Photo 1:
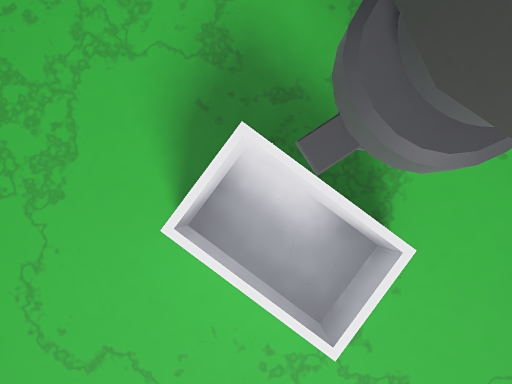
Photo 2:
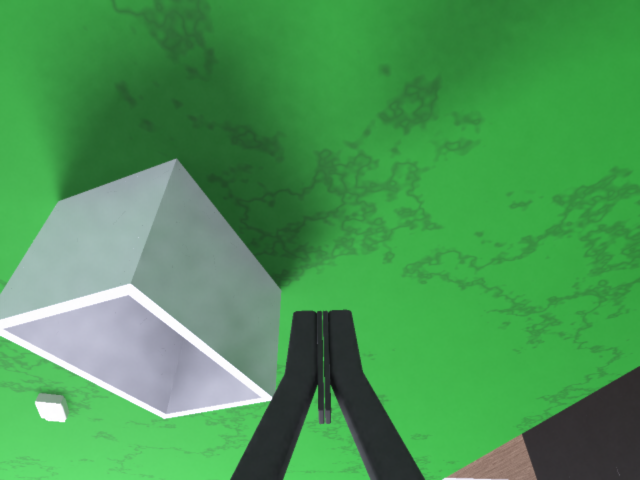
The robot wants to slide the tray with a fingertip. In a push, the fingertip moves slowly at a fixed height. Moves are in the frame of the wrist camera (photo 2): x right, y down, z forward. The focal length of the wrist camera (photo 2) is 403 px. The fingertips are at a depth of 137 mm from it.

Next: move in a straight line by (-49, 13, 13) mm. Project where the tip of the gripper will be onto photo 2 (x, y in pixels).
(190, 347)

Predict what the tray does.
It slides along with almost no turn.

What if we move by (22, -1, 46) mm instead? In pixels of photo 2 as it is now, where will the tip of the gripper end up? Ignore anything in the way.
(370, 297)

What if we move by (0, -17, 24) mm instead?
(322, 265)

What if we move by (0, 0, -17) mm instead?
(322, 331)

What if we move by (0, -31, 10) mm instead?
(322, 229)

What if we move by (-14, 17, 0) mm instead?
(281, 369)

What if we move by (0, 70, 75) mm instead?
(321, 426)
